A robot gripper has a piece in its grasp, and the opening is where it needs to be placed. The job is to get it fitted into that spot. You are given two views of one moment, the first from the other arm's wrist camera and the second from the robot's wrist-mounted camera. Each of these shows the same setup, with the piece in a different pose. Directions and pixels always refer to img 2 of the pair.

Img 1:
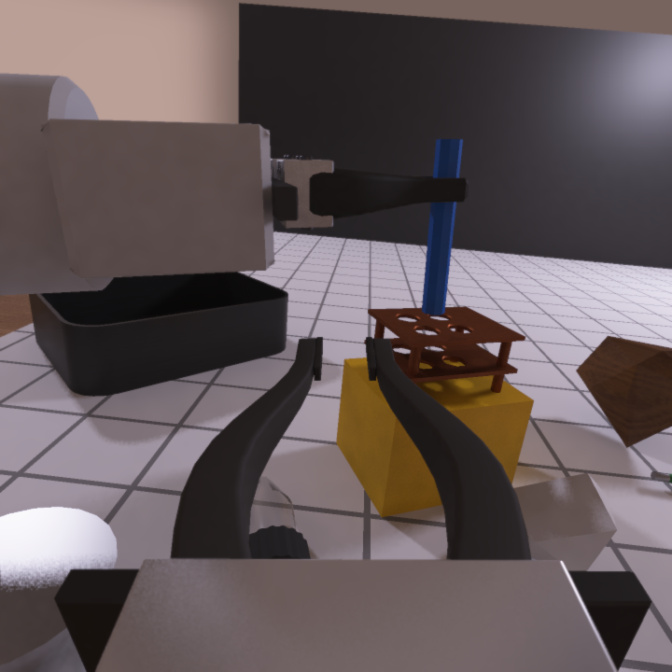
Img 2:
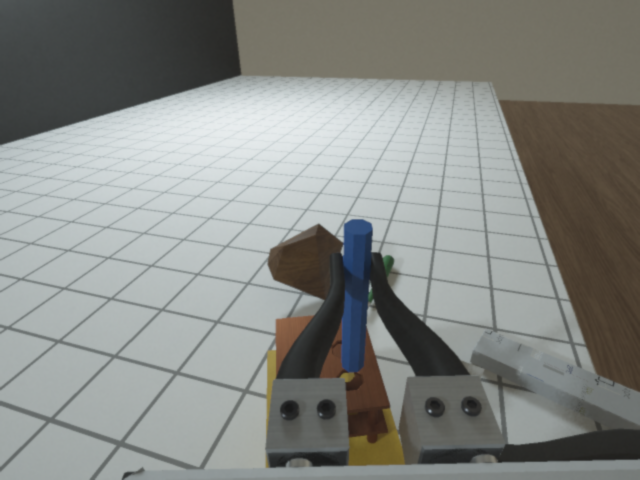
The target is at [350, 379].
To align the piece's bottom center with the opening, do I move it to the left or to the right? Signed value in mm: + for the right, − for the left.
-1
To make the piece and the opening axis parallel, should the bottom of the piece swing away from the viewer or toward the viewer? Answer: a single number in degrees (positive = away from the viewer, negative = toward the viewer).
-4

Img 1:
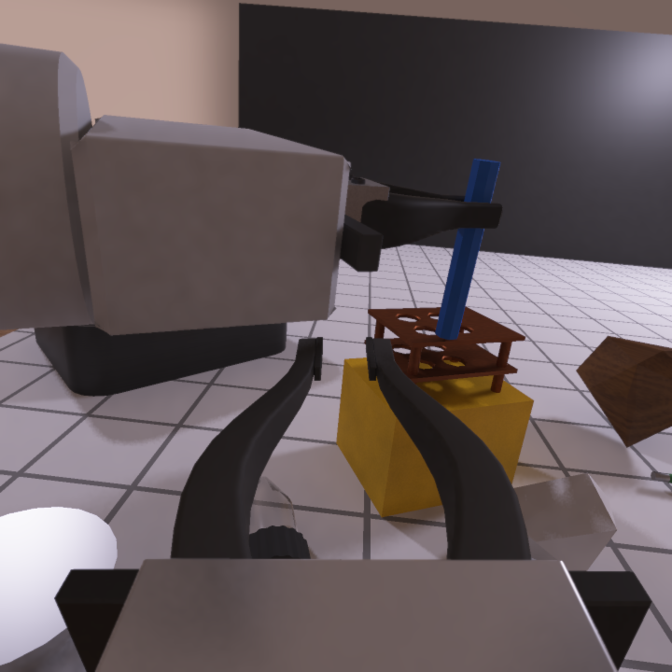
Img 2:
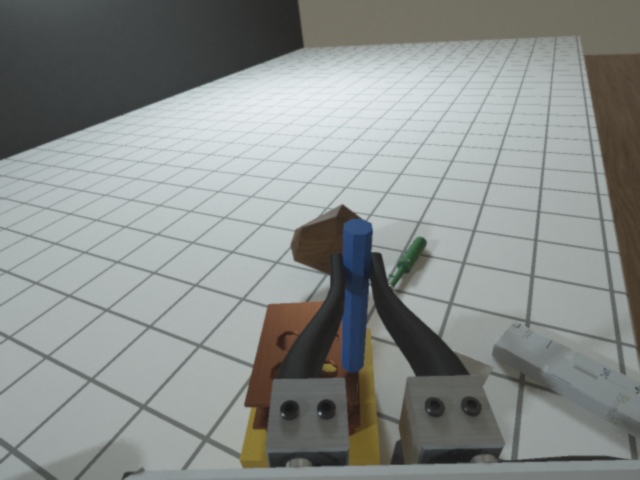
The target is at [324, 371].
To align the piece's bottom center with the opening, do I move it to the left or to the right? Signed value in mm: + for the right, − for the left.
-13
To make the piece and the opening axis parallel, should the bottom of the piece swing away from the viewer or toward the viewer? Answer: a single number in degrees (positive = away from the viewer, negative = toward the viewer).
-1
